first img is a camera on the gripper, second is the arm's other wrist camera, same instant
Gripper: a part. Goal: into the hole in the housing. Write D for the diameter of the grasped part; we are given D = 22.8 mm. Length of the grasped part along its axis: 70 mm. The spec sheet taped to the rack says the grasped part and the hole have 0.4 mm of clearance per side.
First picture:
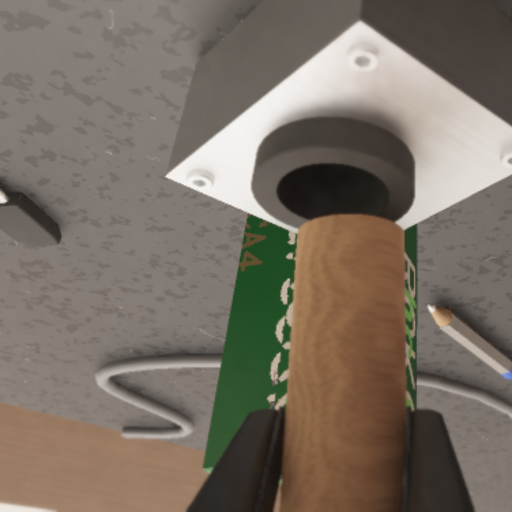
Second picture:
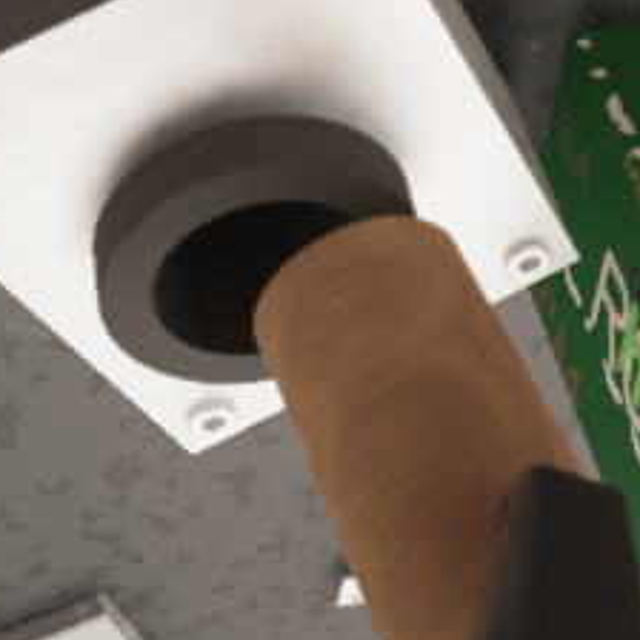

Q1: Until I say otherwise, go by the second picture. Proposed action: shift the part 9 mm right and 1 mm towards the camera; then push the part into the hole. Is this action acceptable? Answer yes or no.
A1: No. That move goes the wrong way. Swing the part's tail end 8° left and 3° towards the camera, pivoting on its leading end. Shift the part 9 mm left and 1 mm towards the camera. Then push it straight in.
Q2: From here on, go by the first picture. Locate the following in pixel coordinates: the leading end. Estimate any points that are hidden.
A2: (351, 234)
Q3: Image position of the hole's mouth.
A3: (333, 195)
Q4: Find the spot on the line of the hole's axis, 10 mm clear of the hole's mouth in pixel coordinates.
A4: (329, 238)
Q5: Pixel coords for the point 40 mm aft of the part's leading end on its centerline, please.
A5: (346, 436)
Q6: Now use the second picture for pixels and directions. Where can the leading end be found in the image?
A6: (360, 294)
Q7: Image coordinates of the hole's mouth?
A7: (268, 280)
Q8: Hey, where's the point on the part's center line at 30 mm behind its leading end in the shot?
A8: (471, 524)
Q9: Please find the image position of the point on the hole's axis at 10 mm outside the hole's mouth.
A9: (282, 352)
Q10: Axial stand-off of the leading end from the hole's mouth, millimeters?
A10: 5 mm
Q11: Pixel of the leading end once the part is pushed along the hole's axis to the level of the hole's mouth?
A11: (352, 263)
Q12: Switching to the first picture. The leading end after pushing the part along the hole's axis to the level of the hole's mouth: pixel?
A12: (352, 216)
